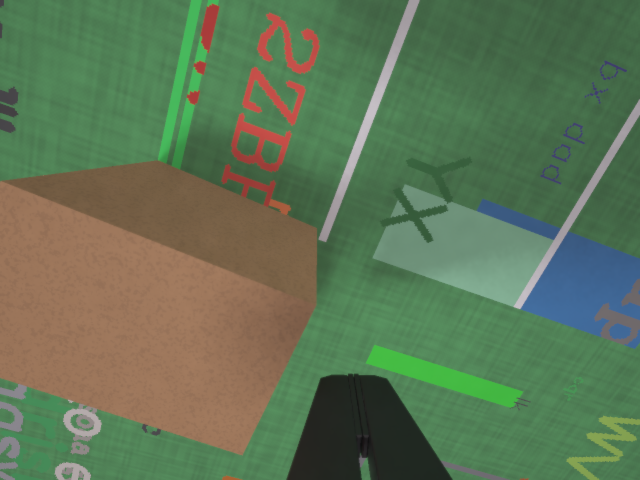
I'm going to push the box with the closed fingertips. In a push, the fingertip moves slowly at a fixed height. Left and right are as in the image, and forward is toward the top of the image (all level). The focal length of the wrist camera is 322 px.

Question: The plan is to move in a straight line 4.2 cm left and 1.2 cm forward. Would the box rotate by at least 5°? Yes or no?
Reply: Yes

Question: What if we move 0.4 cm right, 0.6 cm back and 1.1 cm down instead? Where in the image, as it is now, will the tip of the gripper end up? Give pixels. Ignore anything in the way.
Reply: [362, 373]

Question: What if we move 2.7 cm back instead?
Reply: [349, 460]
